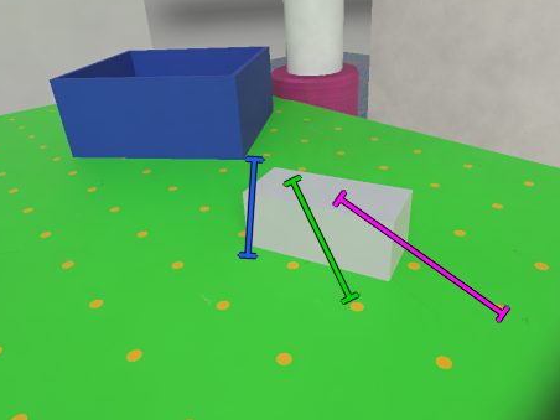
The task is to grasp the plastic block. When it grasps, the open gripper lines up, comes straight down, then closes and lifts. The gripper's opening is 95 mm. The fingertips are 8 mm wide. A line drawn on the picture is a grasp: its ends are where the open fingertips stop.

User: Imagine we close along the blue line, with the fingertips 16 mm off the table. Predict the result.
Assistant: A finger catches its edge, and pushes it aside.
